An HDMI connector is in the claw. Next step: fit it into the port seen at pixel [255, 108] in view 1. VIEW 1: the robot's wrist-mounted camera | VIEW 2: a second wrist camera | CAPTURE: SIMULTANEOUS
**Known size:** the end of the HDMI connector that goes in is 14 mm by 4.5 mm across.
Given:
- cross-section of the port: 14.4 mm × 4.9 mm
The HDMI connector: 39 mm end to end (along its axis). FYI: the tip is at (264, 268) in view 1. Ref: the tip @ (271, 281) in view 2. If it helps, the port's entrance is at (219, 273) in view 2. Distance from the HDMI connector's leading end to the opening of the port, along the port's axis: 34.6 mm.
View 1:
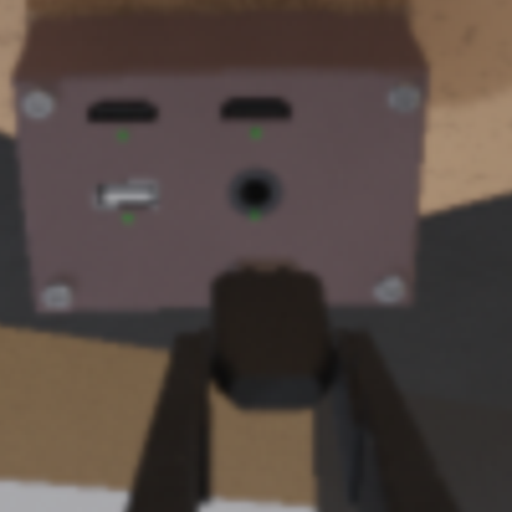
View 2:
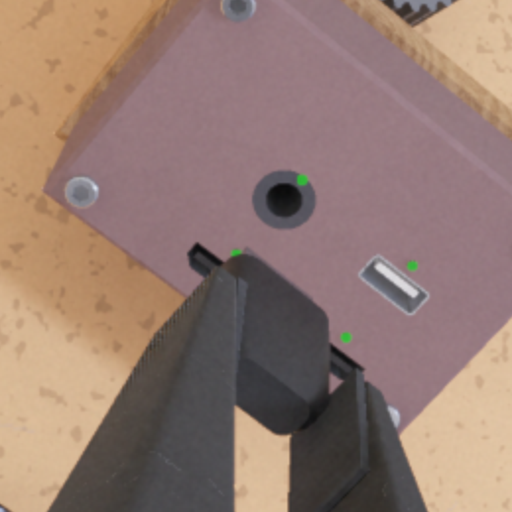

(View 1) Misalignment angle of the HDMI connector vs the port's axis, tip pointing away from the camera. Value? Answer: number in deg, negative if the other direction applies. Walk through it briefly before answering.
If it were straight, the HDMI connector would be seen about 30° from end-on
It's seen about 30° from end-on
Its back end leans 30 - 30 = 0°
Final answer: 0

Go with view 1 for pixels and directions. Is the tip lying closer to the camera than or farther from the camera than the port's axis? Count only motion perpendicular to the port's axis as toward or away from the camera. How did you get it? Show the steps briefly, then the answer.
View 1: tip at (264, 268), port at (255, 108)
View 2: tip at (271, 281), port at (219, 273)
Let g be the gap along the axis, d the offset away from view 1's camera, and s the offset to the right in view 1
s ≈ -1.1 mm
In view 1 it looks 29.4 mm out along the axis: 0.38 g + 0.92 d + 0.01 s = 29.4
In view 2 it looks -0.1 mm out along the axis: 0.4 g - 0.83 d - 0.39 s = -0.1
Solving: g = 35.0 mm, d = 17.5 mm
Final answer: farther

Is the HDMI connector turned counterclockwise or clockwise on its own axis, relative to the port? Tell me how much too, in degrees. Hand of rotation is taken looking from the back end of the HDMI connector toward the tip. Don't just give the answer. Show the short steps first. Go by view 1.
Across its tip, its midline runs from (226, 268) to (302, 268)
Matched to the port, that would run from (226, 268) to (302, 267)
So it's rolled about 1° clockwise
Final answer: 1° clockwise
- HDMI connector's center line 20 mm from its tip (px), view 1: (269, 326)
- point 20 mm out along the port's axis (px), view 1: (259, 148)
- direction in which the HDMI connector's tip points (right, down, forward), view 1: [-0.04, -0.66, 0.75]
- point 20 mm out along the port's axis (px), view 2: (211, 319)
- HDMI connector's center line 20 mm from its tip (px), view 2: (267, 335)
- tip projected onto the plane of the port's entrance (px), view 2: (276, 204)
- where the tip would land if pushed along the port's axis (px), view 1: (257, 185)
